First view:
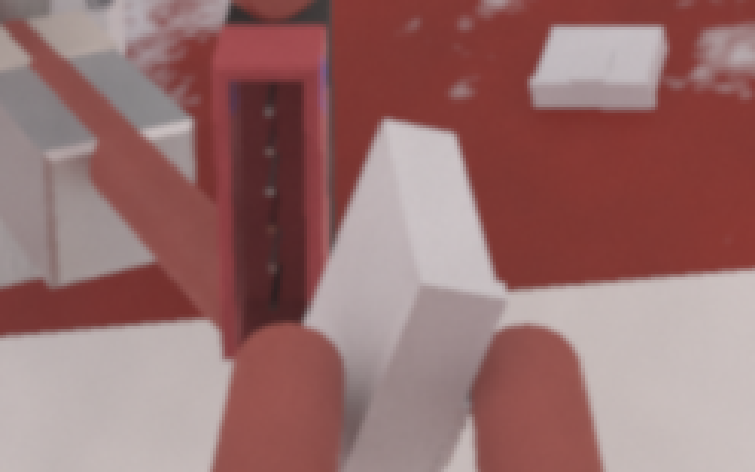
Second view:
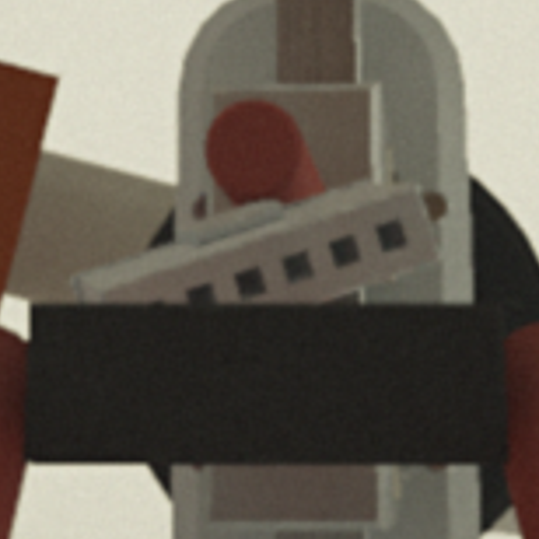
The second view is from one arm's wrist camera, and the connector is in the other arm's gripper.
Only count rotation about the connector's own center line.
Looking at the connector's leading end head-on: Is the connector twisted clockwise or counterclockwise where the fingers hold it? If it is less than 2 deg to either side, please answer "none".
Counterclockwise

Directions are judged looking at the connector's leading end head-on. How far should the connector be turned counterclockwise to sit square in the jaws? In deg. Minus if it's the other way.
-19

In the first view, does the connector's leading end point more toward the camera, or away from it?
Away

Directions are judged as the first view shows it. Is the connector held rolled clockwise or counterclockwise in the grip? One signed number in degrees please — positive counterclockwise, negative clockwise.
-19
